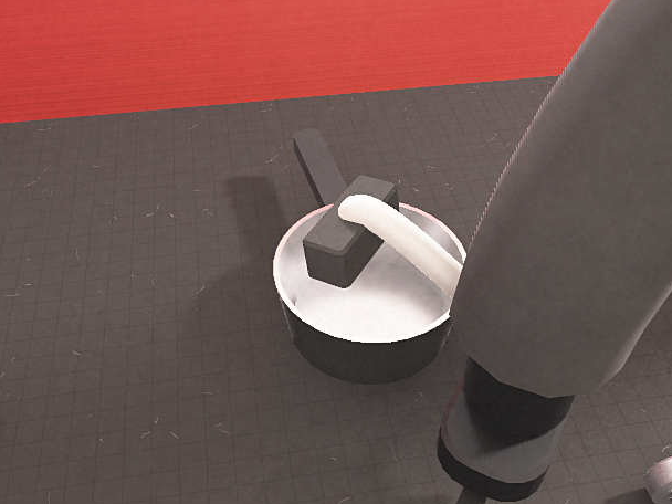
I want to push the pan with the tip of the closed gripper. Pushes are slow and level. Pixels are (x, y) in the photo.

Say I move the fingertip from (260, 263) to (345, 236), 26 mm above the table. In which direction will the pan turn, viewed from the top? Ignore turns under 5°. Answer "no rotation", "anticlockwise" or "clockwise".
clockwise
